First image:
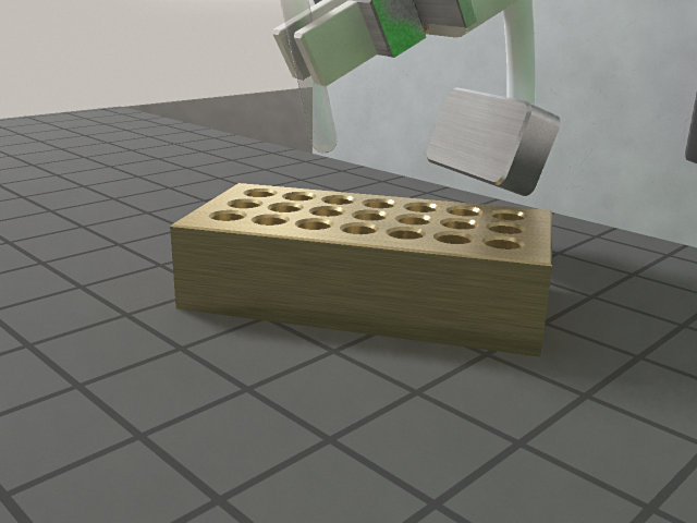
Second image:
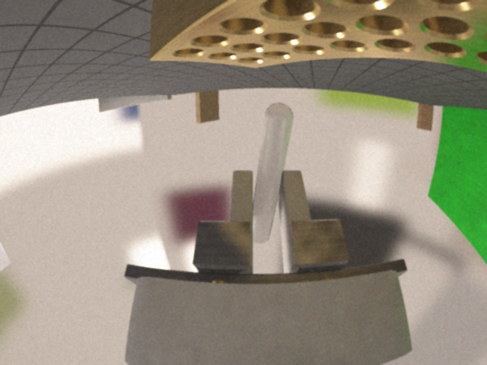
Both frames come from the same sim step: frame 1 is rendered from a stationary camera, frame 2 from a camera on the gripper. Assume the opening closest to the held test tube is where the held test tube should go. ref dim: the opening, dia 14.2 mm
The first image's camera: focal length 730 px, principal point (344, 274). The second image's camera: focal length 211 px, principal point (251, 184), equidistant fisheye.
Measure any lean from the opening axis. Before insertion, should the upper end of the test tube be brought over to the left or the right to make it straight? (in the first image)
right
